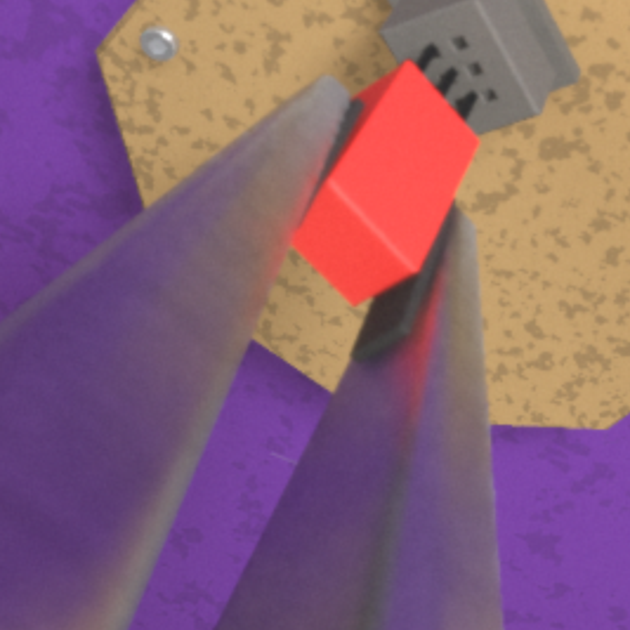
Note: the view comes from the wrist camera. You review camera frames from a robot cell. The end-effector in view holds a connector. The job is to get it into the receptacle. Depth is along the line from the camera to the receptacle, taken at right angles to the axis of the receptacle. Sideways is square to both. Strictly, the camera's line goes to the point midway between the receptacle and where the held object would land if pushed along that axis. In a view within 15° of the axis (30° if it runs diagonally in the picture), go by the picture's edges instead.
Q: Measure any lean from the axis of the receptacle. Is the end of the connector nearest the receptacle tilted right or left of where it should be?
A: right
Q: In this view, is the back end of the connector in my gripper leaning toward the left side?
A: Yes
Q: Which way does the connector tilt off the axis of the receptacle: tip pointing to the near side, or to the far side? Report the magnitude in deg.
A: Far side, 1°
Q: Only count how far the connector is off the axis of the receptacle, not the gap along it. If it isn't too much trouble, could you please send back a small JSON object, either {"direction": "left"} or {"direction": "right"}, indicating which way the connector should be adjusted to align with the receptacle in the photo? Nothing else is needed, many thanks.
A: {"direction": "right"}
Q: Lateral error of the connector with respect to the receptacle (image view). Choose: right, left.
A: Left
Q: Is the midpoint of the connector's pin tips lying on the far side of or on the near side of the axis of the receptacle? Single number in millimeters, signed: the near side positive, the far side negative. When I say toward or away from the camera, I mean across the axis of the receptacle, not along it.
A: -1
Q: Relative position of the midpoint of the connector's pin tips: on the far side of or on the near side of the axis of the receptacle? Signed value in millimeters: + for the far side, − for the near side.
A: +1
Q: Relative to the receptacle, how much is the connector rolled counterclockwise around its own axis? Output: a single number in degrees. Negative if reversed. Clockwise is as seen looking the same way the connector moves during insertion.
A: +12
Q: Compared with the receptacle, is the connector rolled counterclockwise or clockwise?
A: Counterclockwise
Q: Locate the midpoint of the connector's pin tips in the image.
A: (440, 79)
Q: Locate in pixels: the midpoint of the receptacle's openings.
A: (460, 75)
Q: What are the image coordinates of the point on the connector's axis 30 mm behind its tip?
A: (354, 225)
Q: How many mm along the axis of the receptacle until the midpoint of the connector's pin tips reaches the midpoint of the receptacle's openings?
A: 0 mm
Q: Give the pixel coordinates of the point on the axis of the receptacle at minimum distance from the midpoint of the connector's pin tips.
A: (459, 76)
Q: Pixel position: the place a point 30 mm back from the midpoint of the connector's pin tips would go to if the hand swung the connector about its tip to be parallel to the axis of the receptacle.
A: (359, 233)
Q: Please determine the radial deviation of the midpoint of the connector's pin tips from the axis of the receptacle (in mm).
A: 2 mm
